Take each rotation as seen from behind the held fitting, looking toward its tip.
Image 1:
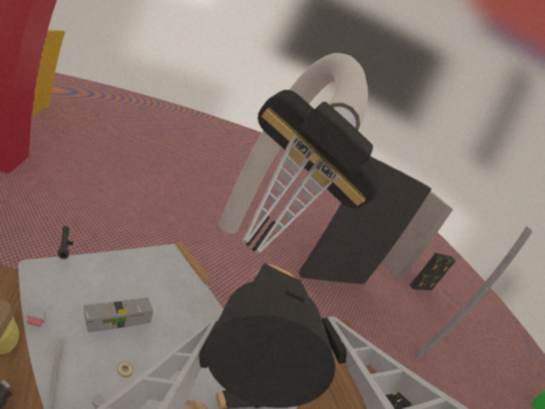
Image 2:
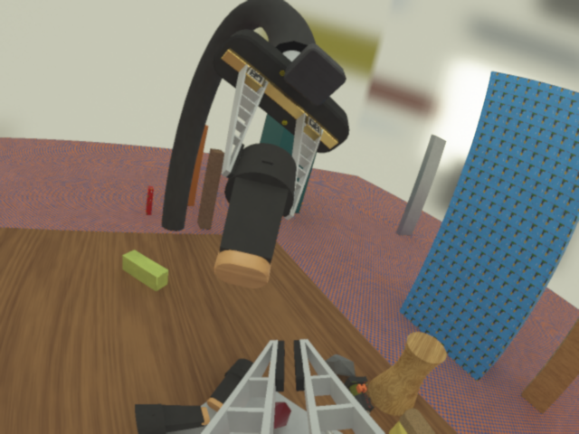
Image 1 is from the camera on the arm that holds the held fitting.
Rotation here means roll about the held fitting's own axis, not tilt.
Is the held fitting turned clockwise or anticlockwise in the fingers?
clockwise
